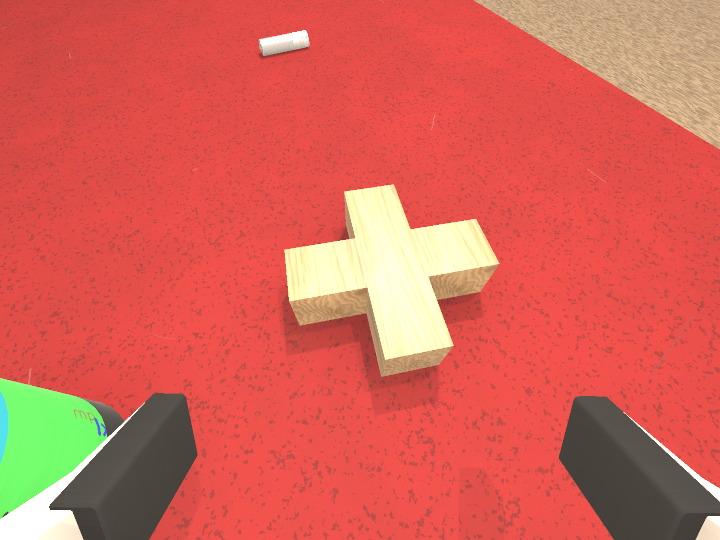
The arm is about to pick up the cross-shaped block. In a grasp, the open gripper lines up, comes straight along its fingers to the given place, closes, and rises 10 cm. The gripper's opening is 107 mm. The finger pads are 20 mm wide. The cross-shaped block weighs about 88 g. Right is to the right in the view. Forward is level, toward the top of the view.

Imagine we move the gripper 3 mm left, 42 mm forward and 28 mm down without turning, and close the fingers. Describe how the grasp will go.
It's held firmly, and lifts cleanly.
